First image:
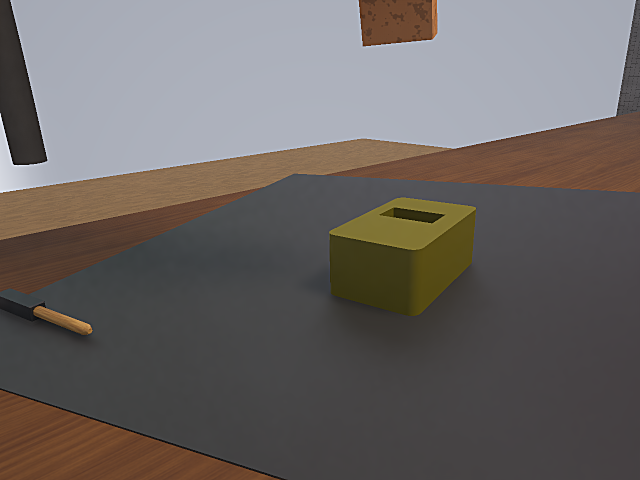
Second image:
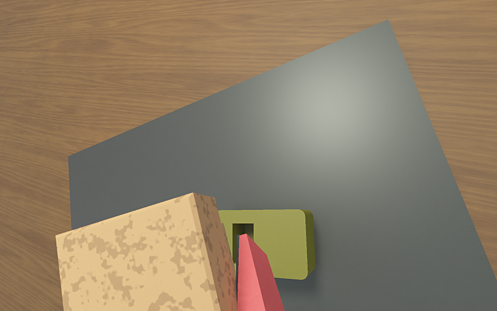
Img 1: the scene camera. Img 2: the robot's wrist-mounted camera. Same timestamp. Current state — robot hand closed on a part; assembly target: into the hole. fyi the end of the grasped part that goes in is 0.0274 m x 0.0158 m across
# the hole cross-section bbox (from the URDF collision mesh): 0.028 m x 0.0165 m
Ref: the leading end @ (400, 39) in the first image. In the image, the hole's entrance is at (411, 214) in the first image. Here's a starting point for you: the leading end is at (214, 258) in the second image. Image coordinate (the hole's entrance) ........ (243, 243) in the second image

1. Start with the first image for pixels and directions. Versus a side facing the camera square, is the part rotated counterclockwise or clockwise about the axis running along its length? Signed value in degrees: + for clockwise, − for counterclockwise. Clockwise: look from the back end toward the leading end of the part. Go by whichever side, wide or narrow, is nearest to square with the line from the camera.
11
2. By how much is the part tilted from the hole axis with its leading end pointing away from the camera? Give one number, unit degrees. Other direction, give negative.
11
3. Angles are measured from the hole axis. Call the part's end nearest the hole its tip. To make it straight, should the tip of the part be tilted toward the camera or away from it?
The tip should be tilted 11° toward the camera.
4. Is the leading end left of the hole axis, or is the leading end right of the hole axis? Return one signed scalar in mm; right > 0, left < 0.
-7.4
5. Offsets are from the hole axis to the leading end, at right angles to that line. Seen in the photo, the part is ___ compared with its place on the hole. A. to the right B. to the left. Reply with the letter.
B
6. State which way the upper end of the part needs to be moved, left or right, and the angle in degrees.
Right, 4 degrees
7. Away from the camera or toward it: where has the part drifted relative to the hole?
Toward it
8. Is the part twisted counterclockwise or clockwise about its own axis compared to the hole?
counterclockwise
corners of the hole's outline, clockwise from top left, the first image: (378, 215), (393, 207), (445, 214), (432, 223)
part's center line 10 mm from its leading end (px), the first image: (399, 12)
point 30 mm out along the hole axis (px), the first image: (414, 153)
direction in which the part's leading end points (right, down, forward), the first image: [0.14, 0.86, 0.49]
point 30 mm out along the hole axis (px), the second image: (223, 248)
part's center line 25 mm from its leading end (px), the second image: (193, 268)
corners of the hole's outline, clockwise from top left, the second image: (232, 223), (253, 223), (254, 265), (232, 263)
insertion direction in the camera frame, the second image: [0.40, 0.17, 0.90]
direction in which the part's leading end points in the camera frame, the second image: [0.20, 0.19, 0.96]
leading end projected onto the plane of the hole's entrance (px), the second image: (270, 242)
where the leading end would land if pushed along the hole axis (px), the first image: (395, 226)
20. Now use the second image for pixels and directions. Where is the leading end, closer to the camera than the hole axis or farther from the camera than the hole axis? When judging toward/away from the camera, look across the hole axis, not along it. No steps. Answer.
closer
